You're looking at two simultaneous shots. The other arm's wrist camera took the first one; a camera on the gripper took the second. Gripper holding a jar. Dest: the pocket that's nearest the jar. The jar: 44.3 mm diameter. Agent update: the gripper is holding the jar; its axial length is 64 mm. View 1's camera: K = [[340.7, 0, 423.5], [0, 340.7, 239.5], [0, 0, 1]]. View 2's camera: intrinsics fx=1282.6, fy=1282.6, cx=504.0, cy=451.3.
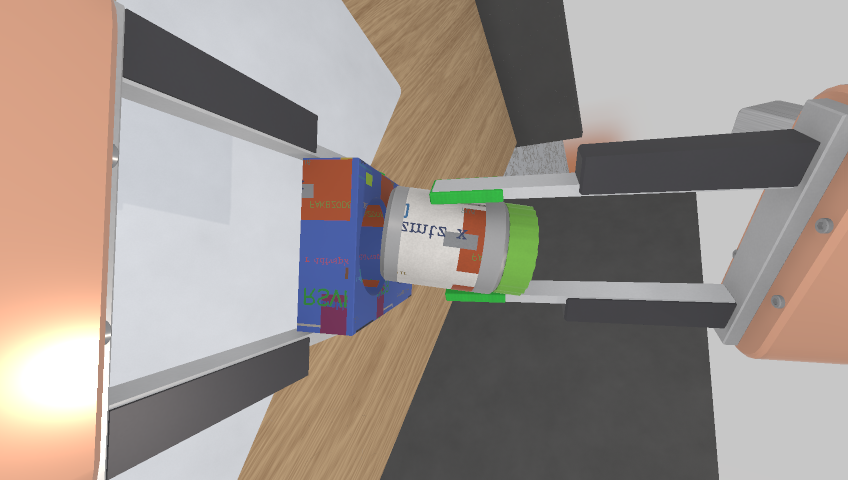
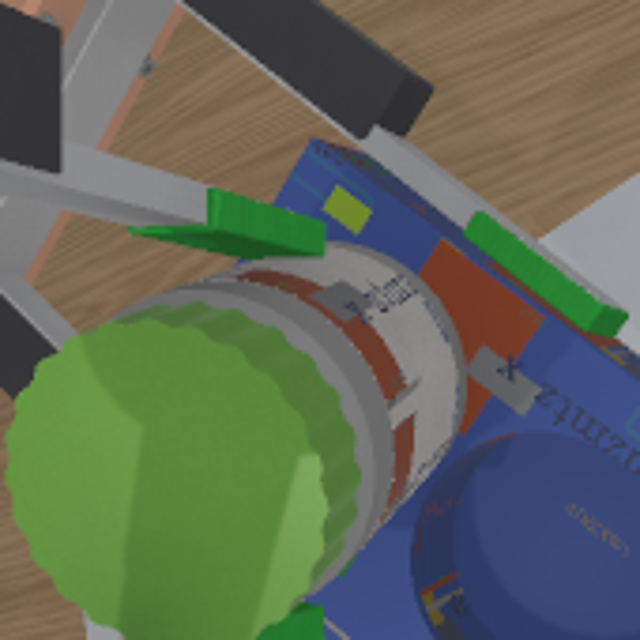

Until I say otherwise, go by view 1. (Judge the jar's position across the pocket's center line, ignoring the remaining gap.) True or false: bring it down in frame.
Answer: True
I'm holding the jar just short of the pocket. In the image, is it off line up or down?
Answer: up
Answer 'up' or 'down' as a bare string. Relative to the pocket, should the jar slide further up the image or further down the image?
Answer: down
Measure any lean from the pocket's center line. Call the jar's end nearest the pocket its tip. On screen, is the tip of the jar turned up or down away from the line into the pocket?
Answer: up
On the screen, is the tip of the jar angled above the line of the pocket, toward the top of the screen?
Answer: Yes
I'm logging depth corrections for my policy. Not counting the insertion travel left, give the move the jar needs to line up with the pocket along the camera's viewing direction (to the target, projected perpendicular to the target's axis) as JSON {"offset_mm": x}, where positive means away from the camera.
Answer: {"offset_mm": -2.4}
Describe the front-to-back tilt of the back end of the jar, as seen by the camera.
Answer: Leaning away from the camera
